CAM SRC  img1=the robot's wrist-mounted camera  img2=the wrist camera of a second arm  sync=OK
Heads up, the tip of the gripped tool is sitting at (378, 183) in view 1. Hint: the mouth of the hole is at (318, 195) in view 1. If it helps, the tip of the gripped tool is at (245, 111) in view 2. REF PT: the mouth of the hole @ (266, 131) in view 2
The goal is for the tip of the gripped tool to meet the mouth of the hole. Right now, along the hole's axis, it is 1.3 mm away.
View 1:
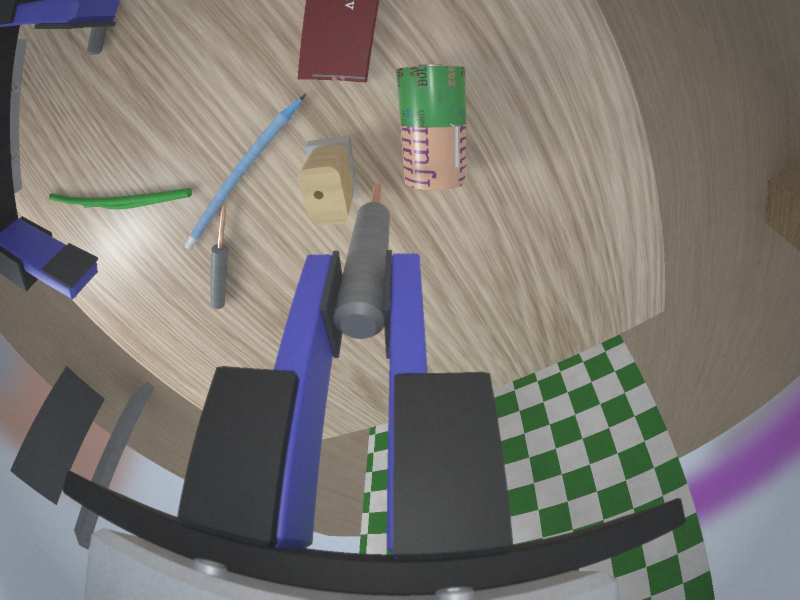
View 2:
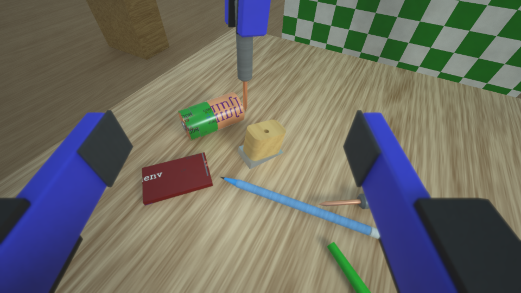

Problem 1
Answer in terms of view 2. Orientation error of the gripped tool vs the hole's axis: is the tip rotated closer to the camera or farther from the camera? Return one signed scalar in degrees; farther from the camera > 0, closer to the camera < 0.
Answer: 4
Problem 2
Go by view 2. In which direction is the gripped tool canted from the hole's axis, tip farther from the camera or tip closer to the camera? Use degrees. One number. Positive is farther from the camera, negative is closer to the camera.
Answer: 4
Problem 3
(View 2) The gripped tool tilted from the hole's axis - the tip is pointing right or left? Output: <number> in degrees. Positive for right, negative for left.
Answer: 8
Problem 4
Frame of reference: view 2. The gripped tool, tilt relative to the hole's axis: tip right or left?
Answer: right
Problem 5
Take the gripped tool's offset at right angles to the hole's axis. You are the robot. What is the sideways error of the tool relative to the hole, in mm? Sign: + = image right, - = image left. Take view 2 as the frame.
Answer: -23.5 mm
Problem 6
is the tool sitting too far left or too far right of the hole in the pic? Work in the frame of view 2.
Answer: too far left
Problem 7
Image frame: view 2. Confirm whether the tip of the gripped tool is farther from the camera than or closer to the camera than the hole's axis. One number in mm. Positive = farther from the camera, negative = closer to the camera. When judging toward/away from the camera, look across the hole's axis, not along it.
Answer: 21.9
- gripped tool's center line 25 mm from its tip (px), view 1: (375, 204)
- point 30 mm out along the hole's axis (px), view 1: (304, 230)
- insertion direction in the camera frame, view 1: [0.02, -0.77, 0.63]
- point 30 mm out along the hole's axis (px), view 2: (273, 103)
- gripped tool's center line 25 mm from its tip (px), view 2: (245, 89)
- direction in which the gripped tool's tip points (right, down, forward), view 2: [-0.04, 0.68, 0.73]
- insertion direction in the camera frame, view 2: [-0.19, 0.71, 0.68]
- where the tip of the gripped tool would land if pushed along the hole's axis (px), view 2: (245, 112)
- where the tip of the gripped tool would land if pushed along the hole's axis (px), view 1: (379, 182)
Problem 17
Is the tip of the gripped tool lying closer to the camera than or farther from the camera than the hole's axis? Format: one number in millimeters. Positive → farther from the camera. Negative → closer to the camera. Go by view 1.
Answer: -16.5
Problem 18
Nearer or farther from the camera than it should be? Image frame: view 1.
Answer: nearer
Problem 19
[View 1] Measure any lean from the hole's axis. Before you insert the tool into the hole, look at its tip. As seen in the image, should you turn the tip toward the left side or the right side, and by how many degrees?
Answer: The left side, 2 degrees
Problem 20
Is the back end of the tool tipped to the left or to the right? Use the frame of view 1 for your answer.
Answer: left
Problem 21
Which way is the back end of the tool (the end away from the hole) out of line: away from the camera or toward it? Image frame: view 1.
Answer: Toward it
